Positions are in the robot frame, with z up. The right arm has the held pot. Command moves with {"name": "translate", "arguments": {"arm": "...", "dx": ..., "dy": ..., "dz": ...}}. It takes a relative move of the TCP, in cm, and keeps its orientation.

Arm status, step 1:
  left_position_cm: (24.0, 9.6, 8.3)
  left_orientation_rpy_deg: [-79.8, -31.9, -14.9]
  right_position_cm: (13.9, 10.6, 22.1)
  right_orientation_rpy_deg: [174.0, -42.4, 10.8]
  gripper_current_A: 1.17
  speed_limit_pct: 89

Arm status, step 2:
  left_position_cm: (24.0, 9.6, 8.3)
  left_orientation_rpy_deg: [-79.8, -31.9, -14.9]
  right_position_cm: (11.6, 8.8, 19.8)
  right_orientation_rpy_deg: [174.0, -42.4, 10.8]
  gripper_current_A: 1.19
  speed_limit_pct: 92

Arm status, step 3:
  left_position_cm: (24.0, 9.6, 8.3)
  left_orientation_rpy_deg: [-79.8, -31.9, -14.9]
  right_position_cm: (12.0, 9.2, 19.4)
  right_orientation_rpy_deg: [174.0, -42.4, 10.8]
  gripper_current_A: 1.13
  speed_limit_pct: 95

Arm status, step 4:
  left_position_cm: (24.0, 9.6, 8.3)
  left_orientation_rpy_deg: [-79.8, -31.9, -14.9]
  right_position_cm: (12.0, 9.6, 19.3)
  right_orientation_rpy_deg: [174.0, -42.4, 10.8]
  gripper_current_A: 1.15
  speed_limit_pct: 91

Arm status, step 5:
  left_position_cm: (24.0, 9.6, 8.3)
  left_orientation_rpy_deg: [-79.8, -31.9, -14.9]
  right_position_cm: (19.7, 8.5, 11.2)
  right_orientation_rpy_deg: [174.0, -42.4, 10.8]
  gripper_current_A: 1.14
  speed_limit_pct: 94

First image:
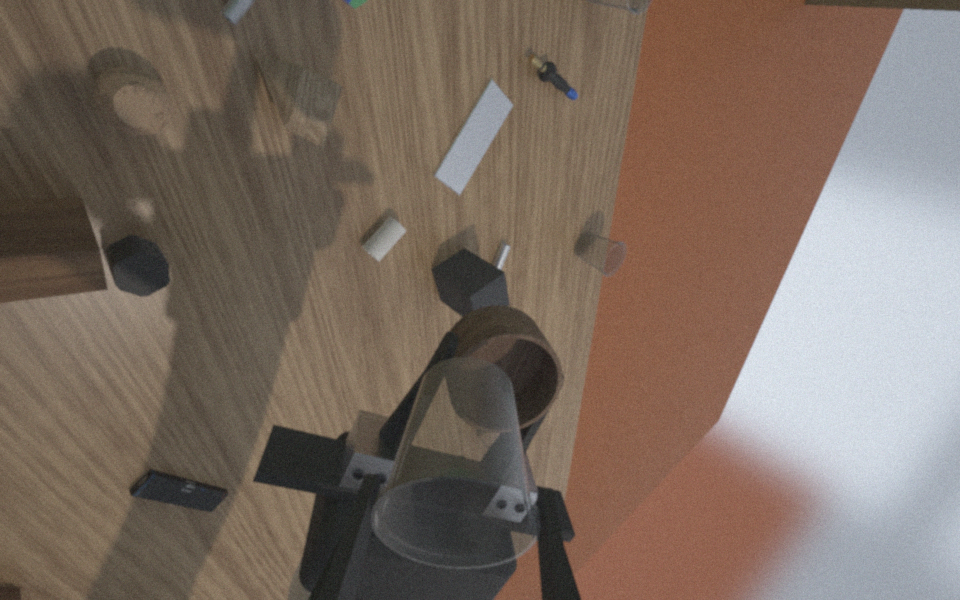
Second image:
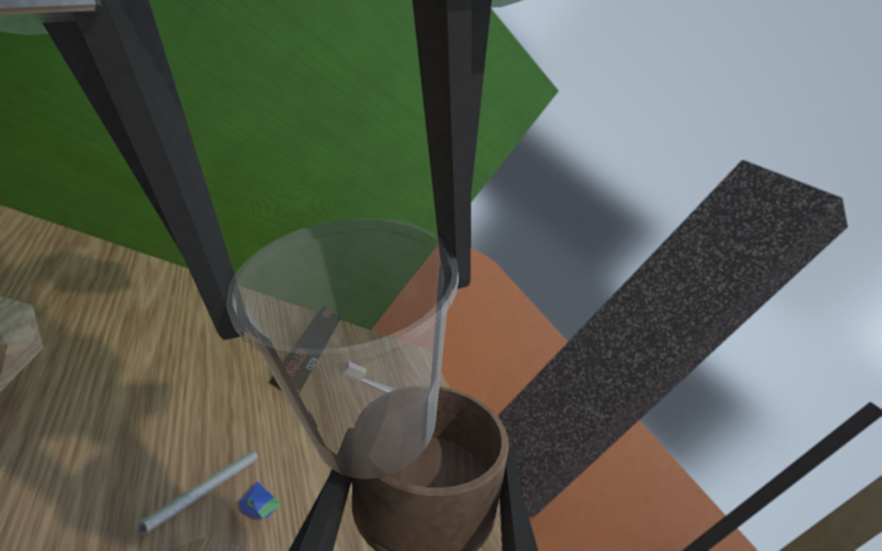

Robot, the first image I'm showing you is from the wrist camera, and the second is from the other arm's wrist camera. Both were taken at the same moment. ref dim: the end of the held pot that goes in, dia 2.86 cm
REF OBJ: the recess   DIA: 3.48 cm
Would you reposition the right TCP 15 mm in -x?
{"name": "translate", "arguments": {"arm": "right", "dx": -1.5, "dy": 0.0, "dz": 0.0}}
